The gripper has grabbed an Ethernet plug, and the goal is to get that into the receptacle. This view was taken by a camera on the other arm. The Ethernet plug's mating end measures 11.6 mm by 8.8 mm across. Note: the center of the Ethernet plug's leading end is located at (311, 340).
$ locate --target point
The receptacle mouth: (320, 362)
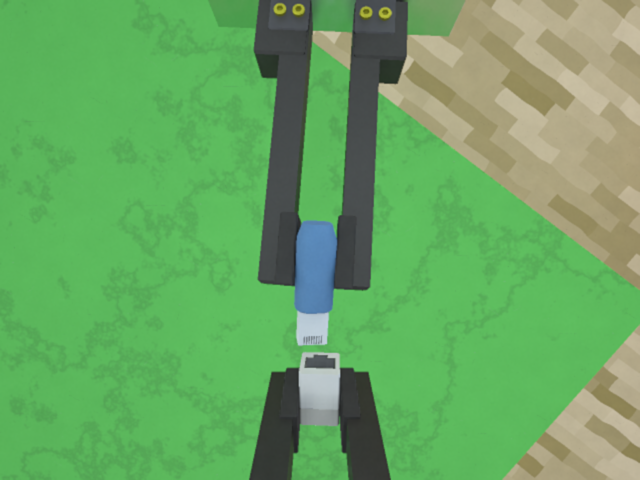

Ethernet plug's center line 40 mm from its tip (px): (316, 246)
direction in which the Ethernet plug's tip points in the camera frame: [-0.05, 0.98, 0.21]
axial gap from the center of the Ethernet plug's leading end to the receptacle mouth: 11 mm
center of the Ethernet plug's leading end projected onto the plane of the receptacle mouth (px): (311, 365)
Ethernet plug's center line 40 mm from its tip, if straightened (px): (311, 246)

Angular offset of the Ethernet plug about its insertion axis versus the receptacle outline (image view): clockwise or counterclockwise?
counterclockwise

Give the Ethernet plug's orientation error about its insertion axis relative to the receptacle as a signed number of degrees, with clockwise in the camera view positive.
-13°

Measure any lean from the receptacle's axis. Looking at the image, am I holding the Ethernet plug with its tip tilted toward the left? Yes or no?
Yes

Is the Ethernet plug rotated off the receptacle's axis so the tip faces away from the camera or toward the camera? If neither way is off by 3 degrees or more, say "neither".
neither
